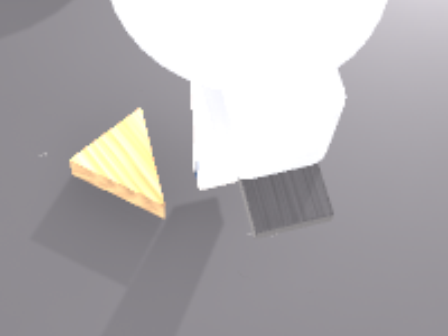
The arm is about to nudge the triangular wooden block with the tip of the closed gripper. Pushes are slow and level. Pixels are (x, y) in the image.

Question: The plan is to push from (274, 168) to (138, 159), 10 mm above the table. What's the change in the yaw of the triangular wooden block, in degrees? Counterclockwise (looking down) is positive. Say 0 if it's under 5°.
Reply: 0
